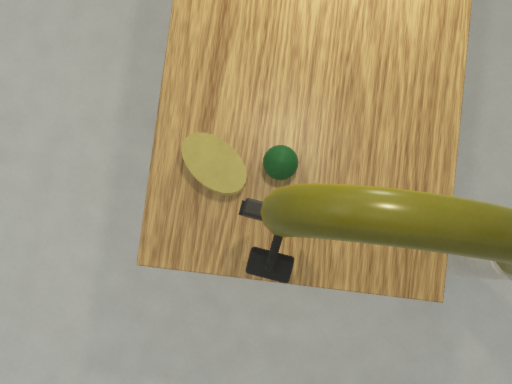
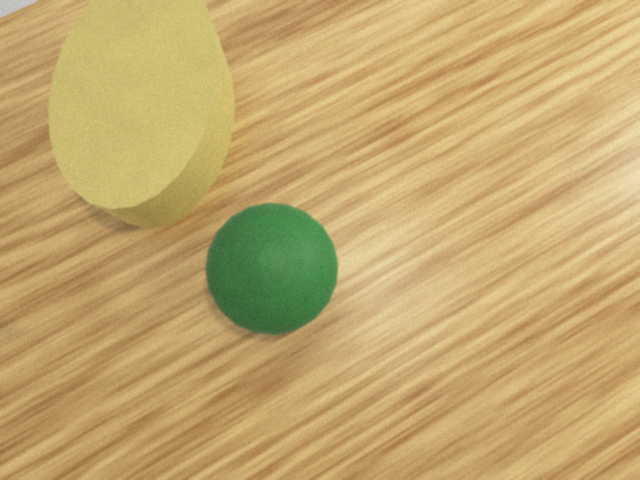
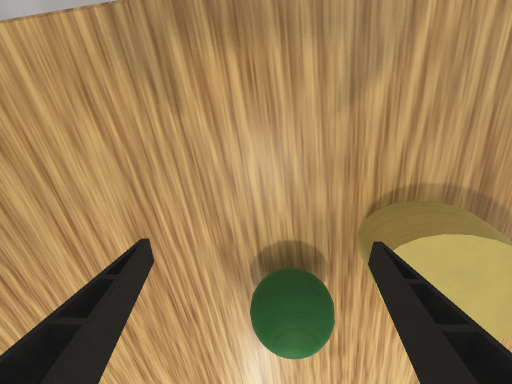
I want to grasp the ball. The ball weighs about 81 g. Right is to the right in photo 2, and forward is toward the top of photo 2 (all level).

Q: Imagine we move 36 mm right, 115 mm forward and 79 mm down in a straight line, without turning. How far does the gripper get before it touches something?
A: About 97 mm
